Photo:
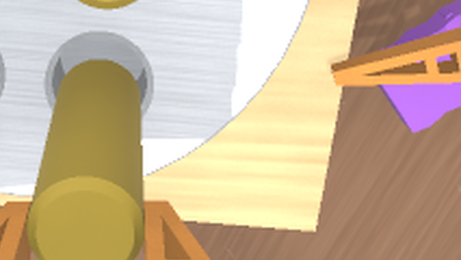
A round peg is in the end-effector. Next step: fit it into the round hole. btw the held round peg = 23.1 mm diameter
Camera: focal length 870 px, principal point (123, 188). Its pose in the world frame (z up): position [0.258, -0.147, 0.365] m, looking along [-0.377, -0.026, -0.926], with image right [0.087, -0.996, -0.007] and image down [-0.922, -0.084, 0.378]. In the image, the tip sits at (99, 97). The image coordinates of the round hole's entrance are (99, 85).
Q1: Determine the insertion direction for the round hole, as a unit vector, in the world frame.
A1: [0.00, 0.00, -1.00]
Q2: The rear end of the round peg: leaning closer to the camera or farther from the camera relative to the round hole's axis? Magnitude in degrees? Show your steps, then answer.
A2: If it were straight, the round peg would be seen about 16° from end-on
It's seen about 19° from end-on
Its rear end leans 19 - 16 = 3° farther from the camera, so its tip points closer to the camera
So: Farther, 3°
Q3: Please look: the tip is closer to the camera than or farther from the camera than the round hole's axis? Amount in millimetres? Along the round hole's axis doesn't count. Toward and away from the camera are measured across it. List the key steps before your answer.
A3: Tip at (99, 97), round hole at (99, 85)
Gap along the axis ≈ 0.6 mm
Pushed straight in, it lands at (99, 96)
Its miss has a component of 11.0 px farther from the camera
Scale that way ≈ 3.48 px/mm
Offset = 11.0 / 3.48 = 3.2 mm
So: Farther, 3.2 mm
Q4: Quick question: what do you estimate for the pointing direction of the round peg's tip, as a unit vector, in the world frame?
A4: [0.05, 0.00, -1.00]
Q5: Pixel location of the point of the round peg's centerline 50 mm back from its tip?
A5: (92, 169)
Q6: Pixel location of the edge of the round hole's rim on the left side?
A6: (51, 79)
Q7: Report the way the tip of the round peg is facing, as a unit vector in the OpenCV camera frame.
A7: [0.01, -0.42, 0.91]
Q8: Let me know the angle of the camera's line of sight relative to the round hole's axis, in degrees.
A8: 16°
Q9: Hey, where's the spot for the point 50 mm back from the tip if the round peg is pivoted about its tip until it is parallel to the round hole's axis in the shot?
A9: (92, 159)
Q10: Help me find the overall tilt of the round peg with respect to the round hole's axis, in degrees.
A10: 3°
